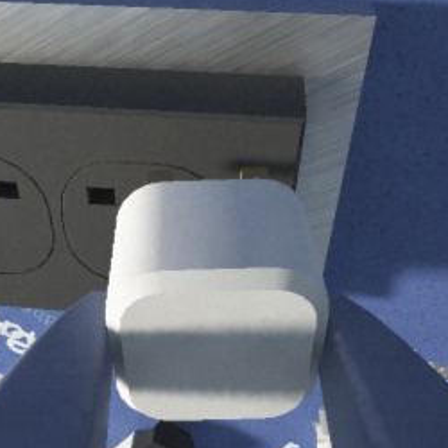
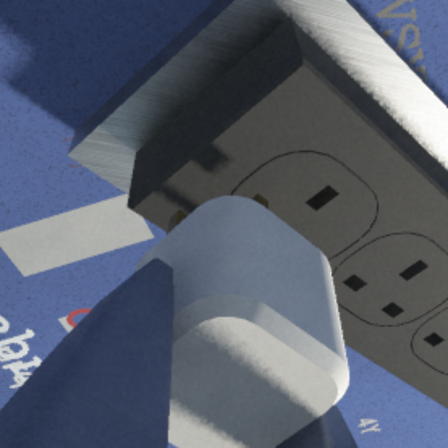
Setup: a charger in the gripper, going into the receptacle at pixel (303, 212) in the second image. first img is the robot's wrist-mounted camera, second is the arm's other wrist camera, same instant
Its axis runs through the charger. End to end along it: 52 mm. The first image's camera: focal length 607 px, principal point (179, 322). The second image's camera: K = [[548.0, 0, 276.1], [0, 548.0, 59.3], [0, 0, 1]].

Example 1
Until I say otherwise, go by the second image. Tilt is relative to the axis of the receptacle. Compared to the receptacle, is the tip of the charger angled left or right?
Right.

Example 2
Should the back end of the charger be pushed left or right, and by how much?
Right, 4°

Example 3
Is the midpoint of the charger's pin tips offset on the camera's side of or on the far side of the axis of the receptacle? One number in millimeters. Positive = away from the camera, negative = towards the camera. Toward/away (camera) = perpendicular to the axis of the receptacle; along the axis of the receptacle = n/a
-7.5

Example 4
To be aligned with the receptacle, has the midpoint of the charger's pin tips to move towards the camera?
No

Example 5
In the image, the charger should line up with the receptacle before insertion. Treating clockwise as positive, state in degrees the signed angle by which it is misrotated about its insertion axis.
-2°

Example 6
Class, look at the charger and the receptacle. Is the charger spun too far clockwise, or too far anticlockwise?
anticlockwise

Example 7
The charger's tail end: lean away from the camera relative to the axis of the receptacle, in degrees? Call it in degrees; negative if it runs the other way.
-6
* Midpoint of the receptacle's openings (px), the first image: (143, 228)
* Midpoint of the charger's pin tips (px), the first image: (207, 208)
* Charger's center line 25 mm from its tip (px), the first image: (211, 271)
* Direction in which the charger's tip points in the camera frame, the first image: [0.00, -0.69, 0.72]
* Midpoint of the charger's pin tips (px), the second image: (234, 220)
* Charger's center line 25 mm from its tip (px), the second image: (232, 288)
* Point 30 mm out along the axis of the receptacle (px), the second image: (322, 297)
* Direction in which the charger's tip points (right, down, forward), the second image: [-0.04, -0.40, 0.92]
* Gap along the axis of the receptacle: 6.1 mm
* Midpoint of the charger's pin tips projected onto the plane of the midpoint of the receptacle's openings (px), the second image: (233, 205)
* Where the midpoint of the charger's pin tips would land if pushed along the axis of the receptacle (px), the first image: (209, 195)
